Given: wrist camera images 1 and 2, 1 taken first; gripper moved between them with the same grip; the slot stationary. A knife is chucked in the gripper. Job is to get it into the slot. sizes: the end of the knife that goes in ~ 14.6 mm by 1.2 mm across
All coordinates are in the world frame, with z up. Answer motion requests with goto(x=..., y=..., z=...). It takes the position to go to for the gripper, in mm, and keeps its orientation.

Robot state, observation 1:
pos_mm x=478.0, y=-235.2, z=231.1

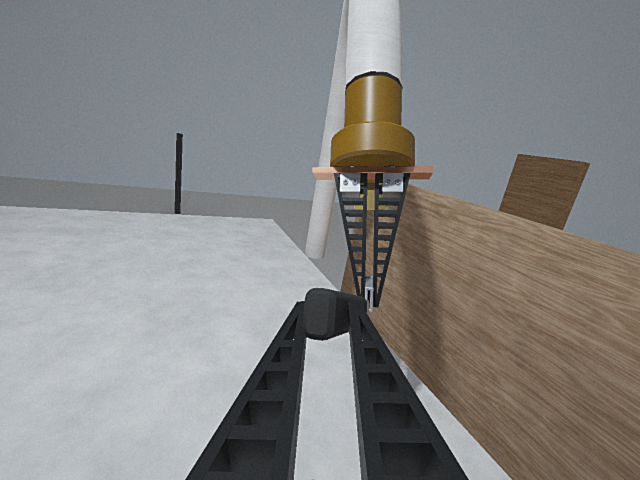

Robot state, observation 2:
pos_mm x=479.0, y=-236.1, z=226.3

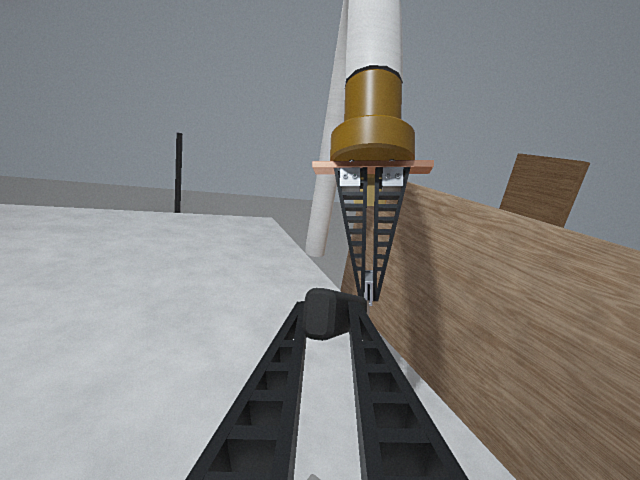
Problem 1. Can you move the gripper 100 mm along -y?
goto(x=479.0, y=-336.1, z=226.3)
